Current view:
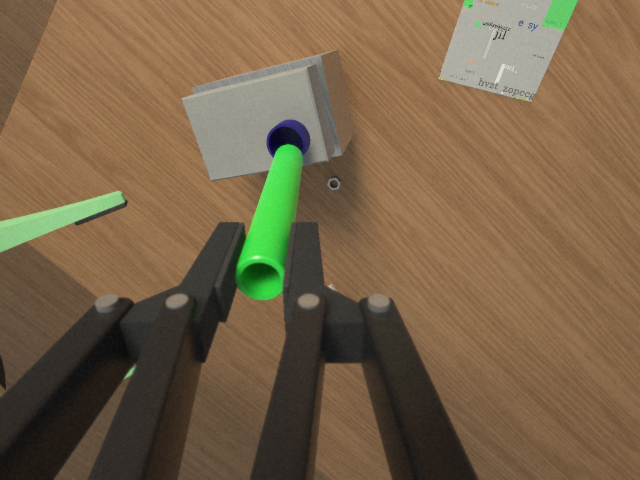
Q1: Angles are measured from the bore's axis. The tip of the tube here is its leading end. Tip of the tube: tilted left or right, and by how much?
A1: Left by 12°
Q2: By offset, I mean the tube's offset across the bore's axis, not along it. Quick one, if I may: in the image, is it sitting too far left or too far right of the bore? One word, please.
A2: right
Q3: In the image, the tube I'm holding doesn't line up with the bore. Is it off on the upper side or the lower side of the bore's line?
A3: lower
